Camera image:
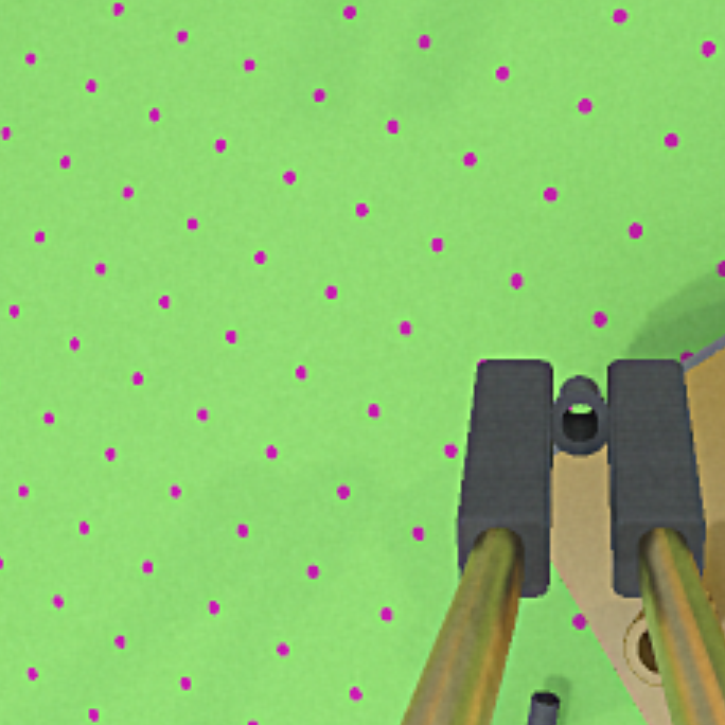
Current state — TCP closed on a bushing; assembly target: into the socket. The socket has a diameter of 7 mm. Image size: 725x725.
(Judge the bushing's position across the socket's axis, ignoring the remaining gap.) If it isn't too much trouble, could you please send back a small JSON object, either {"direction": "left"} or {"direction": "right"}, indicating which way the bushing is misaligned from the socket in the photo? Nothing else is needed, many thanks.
{"direction": "left"}
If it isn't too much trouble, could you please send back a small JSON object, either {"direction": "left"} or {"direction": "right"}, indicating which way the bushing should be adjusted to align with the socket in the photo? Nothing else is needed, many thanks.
{"direction": "right"}
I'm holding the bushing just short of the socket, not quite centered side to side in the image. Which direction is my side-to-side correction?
Rightward.
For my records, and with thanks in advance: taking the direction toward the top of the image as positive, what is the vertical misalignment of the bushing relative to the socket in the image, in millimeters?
+40.4 mm
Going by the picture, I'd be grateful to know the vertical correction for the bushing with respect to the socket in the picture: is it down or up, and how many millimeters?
Down, 40.4 mm
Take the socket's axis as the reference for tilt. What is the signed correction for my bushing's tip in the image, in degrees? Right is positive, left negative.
17°
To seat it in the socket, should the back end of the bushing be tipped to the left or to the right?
left
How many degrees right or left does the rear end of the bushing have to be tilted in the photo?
17° left.
